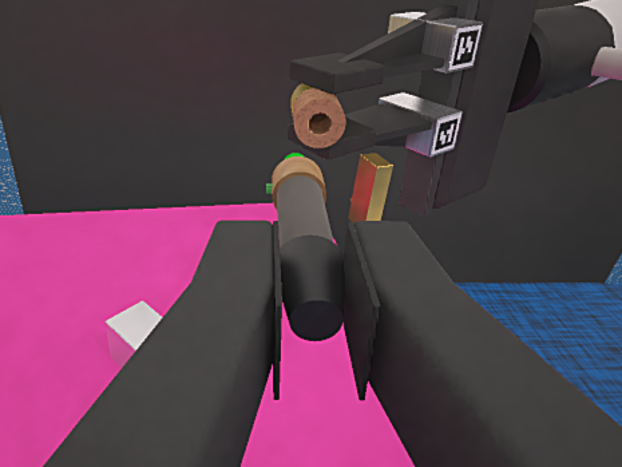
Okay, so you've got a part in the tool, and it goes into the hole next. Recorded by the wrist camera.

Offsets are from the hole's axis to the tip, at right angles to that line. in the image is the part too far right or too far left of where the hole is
too far left
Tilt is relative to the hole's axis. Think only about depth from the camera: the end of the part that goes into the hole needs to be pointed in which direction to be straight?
Toward the camera
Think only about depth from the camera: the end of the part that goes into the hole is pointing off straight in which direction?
Away from the camera
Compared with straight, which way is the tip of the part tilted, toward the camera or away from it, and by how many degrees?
Away from the camera, 3°
